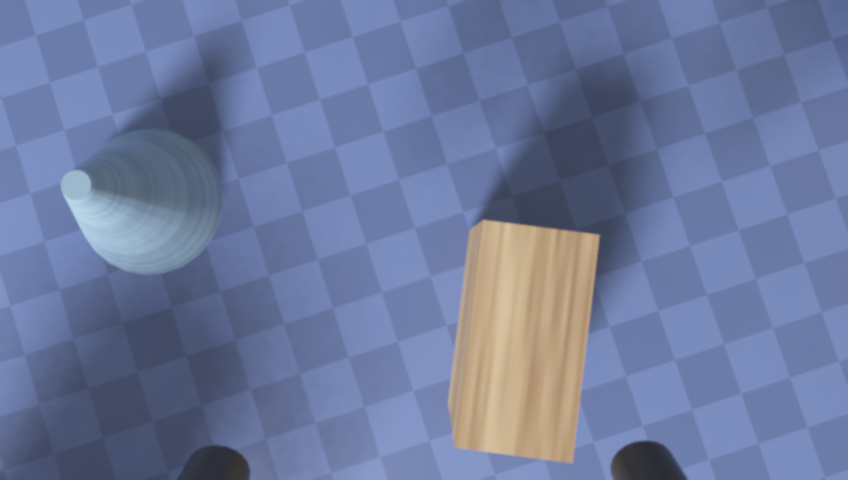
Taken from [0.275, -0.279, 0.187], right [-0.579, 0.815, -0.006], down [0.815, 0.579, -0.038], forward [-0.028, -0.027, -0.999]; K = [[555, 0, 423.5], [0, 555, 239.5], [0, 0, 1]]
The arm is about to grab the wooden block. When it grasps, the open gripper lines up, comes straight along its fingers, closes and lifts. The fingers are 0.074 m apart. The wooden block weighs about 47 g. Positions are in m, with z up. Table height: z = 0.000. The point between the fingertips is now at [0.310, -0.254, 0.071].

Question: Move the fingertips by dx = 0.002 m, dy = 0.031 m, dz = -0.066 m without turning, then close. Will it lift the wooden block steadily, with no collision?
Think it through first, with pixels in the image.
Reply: Open fingertips: [389, 454] and [618, 451]
Their height above the table: 0.005 m
Way in: clear.
Between the pads: nothing. They close 0.006 m to the side of it.
Answer: No.
